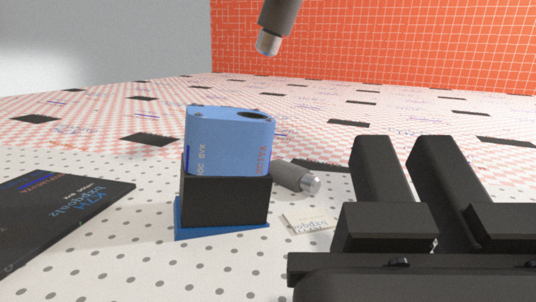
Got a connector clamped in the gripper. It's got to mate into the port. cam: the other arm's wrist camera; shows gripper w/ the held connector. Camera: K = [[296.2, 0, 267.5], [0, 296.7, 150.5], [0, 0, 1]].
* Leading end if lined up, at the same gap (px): [260, 53]
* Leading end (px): [264, 53]
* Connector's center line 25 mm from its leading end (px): [280, 9]
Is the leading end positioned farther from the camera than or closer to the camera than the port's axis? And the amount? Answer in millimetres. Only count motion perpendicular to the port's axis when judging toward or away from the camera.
Hard to tell from this view: probably between 7.0 mm closer and 7.0 mm farther. A closer look or another angle would help.
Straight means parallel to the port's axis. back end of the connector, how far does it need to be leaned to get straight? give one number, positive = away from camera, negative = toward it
+11°
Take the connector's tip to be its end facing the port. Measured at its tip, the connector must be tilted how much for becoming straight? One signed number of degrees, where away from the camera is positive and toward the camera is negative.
-11°
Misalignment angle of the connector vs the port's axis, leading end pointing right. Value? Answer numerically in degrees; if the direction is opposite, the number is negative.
-12
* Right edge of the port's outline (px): [263, 116]
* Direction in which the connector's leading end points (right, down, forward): [-0.35, 0.83, 0.45]
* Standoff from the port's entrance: 37.8 mm
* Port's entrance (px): [252, 115]
